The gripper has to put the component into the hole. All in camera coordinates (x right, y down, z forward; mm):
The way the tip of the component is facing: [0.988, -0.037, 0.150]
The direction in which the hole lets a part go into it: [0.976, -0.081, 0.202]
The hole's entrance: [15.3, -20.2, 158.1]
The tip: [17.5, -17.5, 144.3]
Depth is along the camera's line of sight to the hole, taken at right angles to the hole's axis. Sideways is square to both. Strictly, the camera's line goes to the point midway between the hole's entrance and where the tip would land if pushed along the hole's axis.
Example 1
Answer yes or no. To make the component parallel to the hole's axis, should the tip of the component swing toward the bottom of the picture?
no

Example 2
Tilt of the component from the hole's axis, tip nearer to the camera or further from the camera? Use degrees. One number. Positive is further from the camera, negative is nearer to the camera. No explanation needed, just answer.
-3

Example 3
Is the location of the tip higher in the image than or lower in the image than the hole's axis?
lower

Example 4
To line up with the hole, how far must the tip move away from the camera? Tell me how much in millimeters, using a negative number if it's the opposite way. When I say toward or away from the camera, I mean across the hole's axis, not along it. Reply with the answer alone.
+14.1
